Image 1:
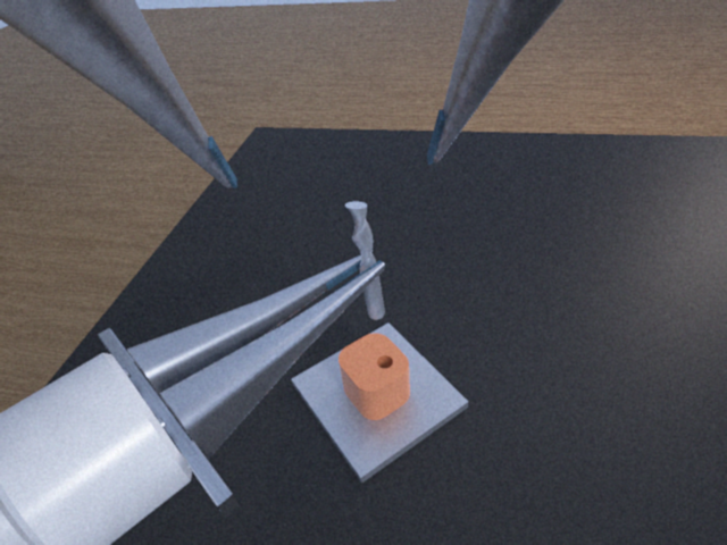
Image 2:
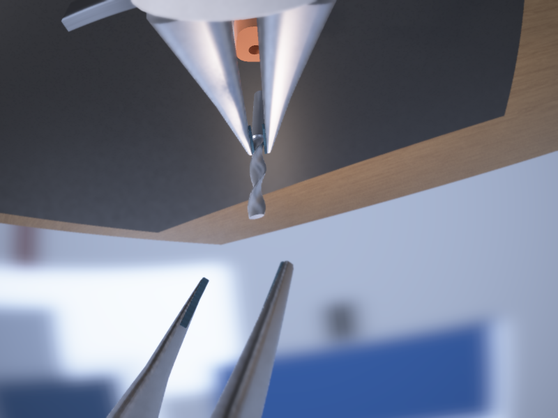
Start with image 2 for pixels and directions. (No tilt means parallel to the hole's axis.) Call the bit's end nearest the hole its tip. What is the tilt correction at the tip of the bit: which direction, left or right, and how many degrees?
Left, 7°
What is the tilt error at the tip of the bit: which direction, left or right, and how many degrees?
Right, 7°
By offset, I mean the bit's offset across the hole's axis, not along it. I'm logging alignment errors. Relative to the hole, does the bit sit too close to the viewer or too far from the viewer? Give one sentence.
It sits too close to the viewer.
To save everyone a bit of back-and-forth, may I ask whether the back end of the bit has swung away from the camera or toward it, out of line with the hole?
Toward
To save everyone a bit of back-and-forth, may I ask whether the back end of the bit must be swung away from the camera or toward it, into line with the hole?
Away
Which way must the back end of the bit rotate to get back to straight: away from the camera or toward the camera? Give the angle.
Away from the camera, 10°
